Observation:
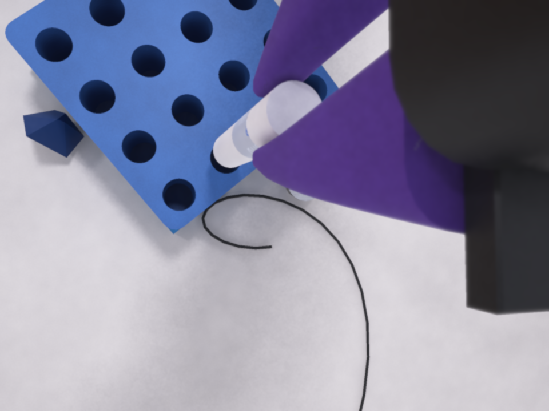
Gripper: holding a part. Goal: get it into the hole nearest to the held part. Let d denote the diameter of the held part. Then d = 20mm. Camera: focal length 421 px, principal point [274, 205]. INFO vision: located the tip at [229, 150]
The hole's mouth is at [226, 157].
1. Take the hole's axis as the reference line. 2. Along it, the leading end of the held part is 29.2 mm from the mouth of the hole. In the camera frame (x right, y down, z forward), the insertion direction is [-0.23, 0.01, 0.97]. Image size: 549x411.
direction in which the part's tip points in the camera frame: [-0.29, -0.01, 0.96]
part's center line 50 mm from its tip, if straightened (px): [243, 136]
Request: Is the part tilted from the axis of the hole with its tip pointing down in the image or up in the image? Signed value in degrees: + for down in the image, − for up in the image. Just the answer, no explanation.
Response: -1
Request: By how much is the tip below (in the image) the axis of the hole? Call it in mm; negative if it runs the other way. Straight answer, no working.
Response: -0.5
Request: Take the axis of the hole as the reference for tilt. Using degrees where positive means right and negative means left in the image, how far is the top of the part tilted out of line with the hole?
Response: 4°
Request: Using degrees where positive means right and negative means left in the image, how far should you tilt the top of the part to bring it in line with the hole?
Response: -4°
